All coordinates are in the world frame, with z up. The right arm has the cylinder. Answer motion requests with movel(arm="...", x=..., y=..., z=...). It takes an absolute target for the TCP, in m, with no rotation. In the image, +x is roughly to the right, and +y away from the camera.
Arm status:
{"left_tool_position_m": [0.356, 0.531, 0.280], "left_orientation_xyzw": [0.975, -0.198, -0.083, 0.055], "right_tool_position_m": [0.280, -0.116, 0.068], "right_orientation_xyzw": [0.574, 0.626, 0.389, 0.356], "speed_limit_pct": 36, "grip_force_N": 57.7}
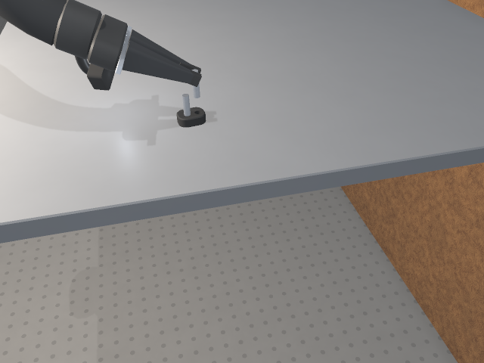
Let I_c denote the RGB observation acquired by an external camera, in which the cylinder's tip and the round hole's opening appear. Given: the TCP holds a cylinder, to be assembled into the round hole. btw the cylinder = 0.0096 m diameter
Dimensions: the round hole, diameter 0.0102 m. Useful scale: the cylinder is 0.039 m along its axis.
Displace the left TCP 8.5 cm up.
movel(arm="left", x=0.356, y=0.531, z=0.365)
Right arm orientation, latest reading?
[0.574, 0.626, 0.389, 0.356]
